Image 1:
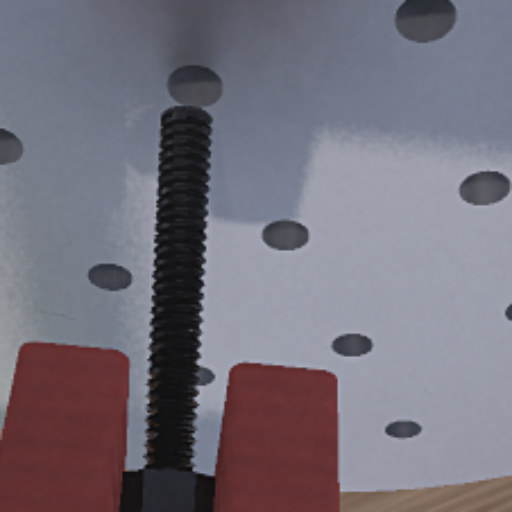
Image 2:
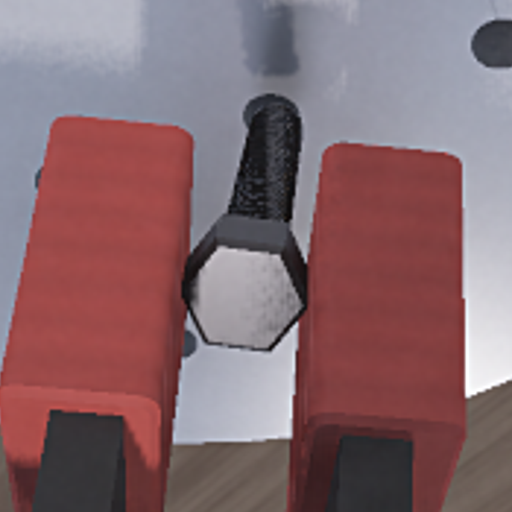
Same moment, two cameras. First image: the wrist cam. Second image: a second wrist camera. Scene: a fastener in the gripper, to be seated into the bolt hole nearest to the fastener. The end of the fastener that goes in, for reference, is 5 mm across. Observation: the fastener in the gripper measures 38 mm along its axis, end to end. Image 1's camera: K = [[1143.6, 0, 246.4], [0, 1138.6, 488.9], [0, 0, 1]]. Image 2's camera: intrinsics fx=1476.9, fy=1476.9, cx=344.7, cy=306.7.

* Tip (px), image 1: [186, 115]
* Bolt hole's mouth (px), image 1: [195, 87]
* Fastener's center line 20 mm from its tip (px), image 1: [176, 326]
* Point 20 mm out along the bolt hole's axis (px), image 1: [181, 259]
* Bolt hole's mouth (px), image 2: [271, 117]
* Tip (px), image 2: [276, 129]
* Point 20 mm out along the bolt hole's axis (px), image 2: [256, 266]
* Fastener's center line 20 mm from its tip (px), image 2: [261, 204]
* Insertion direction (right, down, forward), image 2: [0.03, -0.70, 0.71]
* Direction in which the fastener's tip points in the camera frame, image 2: [0.01, -0.40, 0.92]
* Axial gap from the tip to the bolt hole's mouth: 0.0028 m
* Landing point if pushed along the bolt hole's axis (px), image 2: [278, 110]
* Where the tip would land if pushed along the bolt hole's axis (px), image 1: [188, 93]

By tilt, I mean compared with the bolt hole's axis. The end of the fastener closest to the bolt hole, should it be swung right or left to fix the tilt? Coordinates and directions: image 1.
It should be swung right.

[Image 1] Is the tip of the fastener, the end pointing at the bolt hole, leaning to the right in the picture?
No

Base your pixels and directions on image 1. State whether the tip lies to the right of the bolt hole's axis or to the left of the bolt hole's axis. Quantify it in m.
0.0005 m left

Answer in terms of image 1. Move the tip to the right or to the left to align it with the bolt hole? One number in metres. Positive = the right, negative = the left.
0.0005

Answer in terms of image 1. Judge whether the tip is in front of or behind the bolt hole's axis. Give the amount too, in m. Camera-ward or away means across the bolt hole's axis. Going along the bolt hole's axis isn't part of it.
0.0009 m behind

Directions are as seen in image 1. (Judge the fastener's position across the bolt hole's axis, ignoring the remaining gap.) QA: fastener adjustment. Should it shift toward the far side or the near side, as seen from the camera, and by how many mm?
Near side, 0.9 mm

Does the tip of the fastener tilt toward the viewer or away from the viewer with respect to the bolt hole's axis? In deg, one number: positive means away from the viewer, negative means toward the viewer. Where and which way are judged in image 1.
-21
